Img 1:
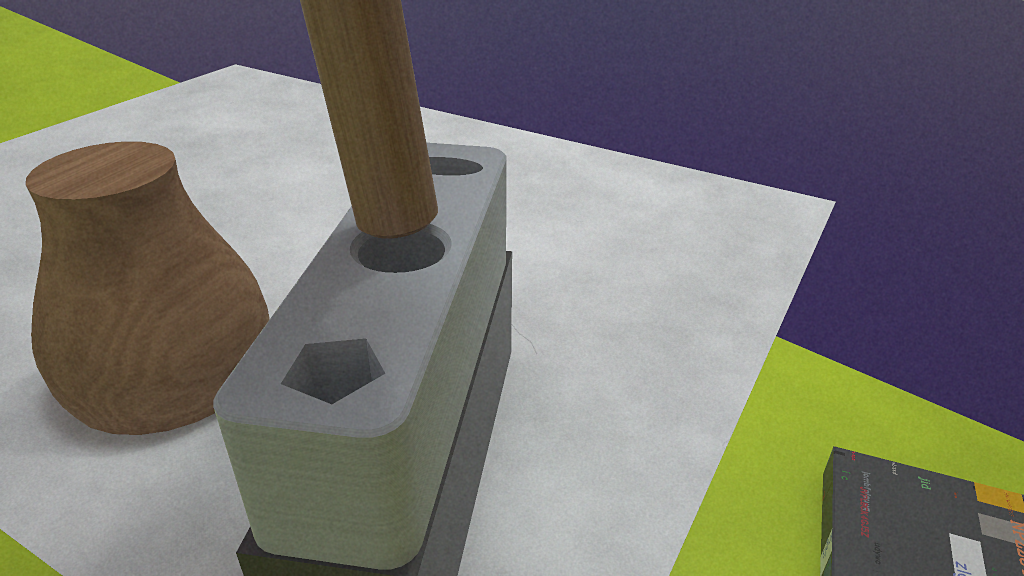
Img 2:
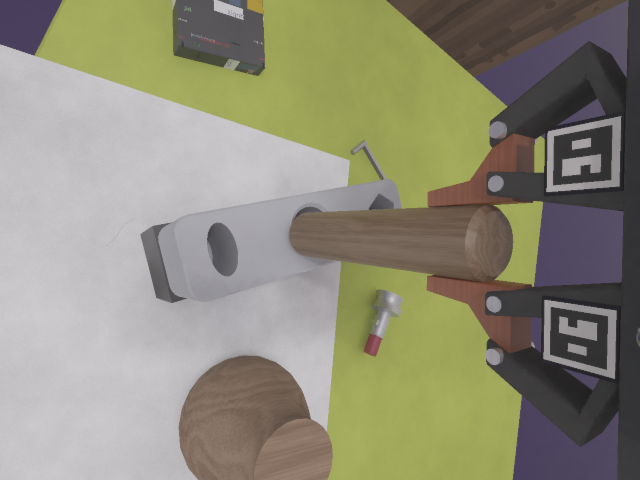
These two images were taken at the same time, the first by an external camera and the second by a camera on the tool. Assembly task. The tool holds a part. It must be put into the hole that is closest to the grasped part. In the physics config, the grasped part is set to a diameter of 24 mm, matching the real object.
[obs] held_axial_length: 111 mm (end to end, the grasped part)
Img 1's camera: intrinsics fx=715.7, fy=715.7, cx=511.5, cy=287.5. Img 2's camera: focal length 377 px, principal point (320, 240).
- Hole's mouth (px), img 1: (401, 245)
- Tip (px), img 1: (398, 221)
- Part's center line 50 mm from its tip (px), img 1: (361, 47)
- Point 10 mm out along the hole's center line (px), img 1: (398, 214)
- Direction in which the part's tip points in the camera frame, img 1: [0.10, 0.83, 0.54]
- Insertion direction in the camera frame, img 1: [-0.01, 0.83, 0.57]
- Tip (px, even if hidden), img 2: (306, 234)
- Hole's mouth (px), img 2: (313, 227)
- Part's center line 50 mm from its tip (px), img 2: (365, 237)
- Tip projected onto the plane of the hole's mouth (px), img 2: (303, 235)
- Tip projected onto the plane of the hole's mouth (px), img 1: (399, 231)

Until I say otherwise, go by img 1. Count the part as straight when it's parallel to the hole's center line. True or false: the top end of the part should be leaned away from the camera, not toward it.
False

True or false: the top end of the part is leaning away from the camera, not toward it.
True

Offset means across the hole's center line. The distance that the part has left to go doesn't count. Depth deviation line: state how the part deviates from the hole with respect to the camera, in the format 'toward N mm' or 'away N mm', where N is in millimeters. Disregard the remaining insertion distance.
away 7.9 mm

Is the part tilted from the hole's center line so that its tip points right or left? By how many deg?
Right, 6.1°

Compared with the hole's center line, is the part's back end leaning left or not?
Yes

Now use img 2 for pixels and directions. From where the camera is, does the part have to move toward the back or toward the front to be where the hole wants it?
back

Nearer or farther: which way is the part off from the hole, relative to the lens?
Nearer
